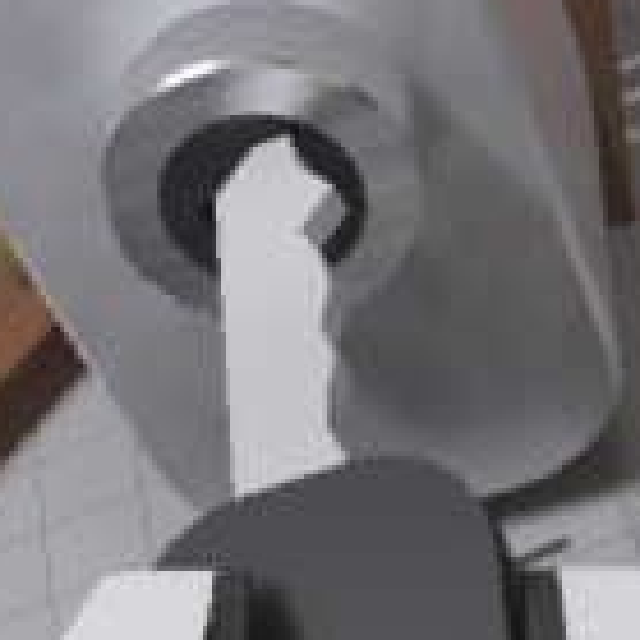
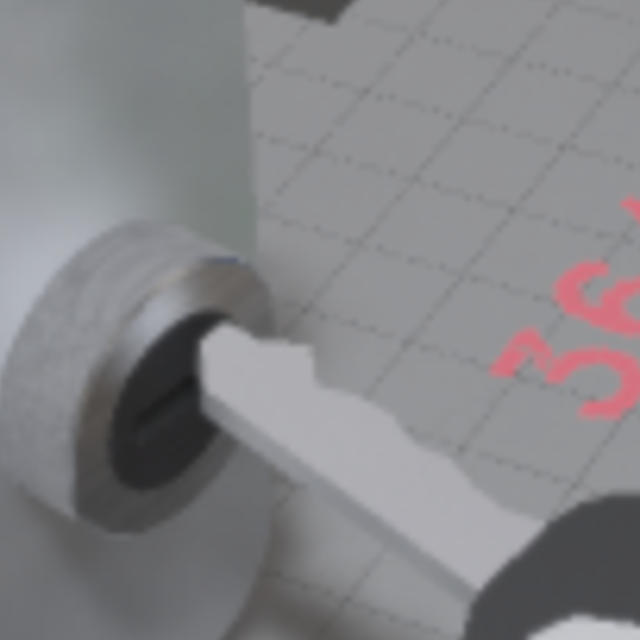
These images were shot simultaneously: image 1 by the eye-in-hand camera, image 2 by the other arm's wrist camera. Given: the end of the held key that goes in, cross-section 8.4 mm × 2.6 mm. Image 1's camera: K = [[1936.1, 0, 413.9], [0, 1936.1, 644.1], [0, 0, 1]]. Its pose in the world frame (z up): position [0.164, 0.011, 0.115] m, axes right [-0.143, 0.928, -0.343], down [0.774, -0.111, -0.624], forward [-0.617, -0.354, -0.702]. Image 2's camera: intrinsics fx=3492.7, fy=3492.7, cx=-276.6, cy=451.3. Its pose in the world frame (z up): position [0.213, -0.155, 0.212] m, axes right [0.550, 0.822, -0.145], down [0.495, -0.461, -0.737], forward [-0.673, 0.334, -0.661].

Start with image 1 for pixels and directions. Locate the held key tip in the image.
(279, 153)
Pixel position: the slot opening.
(262, 204)
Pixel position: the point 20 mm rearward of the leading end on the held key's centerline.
(299, 395)
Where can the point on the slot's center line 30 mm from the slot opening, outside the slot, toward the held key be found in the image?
(236, 511)
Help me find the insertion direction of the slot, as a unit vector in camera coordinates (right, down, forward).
[0.00, -0.75, 0.66]
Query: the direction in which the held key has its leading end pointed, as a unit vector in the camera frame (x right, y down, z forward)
[-0.10, -0.87, 0.49]
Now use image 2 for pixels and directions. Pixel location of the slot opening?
(176, 400)
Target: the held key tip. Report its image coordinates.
(211, 343)
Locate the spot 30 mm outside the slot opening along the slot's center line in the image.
(513, 585)
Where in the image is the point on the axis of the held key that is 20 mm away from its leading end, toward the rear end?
(431, 504)
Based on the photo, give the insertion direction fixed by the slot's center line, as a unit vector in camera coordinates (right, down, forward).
[-0.67, -0.42, 0.61]
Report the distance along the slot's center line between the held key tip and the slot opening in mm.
1 mm
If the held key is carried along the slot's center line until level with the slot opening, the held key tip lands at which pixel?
(200, 338)
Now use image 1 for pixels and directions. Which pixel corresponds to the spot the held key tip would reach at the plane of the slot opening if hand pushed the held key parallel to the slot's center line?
(279, 145)
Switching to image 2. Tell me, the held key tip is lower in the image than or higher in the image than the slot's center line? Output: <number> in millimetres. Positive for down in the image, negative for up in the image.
-5
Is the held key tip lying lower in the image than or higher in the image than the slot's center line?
higher
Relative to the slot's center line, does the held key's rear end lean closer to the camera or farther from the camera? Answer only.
farther
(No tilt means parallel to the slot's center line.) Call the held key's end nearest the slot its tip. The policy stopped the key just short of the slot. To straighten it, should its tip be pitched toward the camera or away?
Its tip should be pitched away from the camera.
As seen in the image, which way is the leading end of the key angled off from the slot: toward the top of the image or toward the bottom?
top
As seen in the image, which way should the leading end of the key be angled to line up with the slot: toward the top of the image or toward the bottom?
bottom
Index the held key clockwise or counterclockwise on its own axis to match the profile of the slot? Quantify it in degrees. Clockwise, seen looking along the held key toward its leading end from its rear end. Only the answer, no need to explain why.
3 degrees clockwise
